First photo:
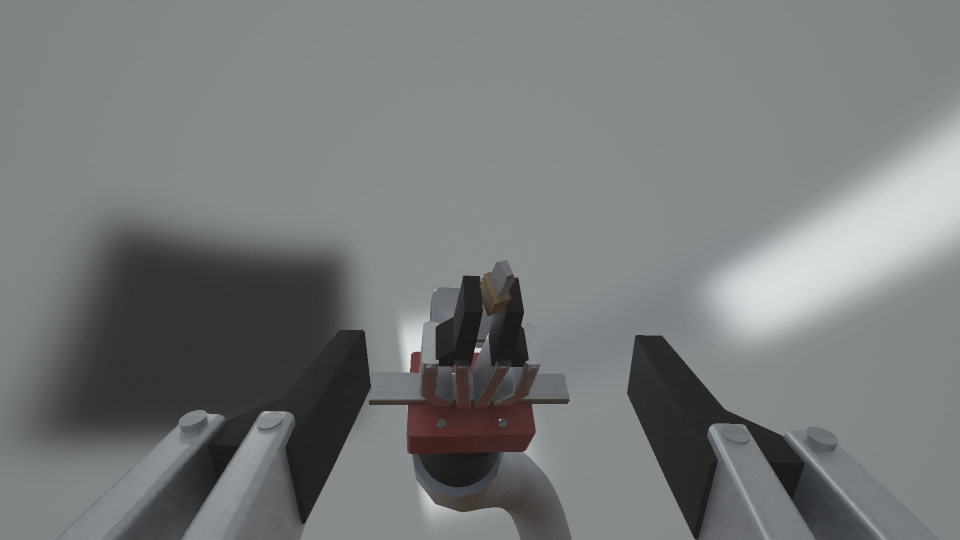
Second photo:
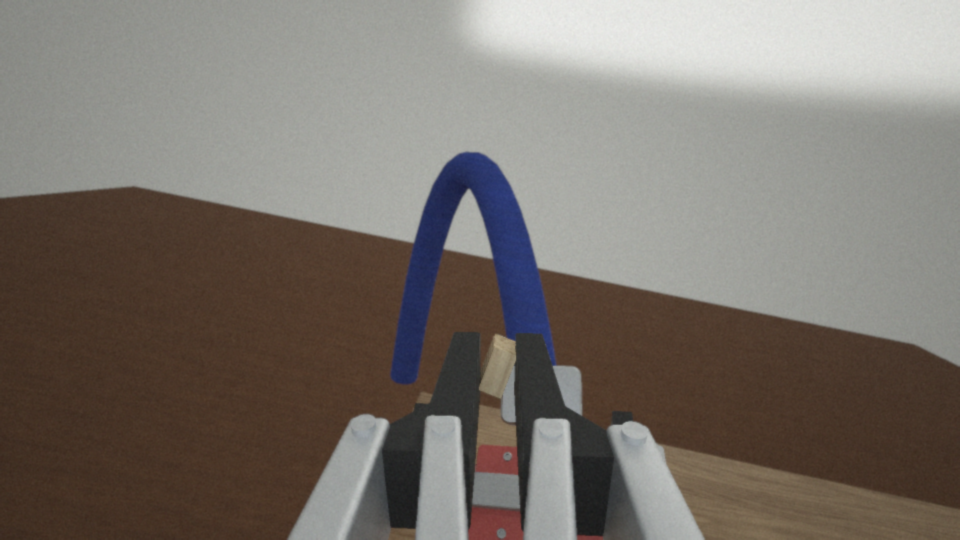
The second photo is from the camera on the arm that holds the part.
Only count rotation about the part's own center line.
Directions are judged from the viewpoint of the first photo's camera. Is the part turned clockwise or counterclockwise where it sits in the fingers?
Counterclockwise
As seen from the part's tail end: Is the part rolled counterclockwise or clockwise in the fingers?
Clockwise
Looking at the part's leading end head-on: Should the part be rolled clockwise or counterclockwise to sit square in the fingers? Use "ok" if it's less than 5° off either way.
Clockwise
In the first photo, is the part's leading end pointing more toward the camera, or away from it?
Toward
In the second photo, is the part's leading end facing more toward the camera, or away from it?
Away
